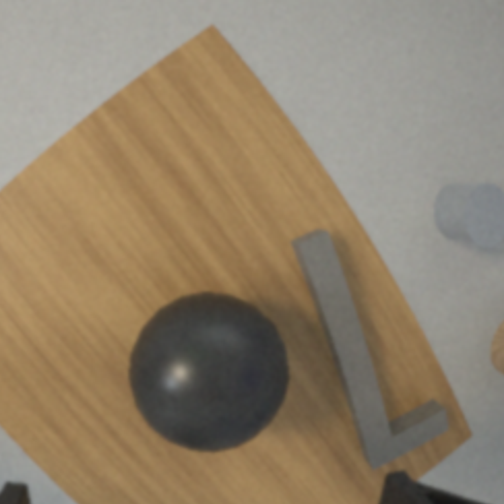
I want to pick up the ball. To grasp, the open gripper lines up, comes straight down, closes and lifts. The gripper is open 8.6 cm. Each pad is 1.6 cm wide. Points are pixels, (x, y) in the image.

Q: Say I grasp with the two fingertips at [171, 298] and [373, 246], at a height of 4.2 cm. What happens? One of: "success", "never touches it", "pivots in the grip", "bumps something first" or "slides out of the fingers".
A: bumps something first
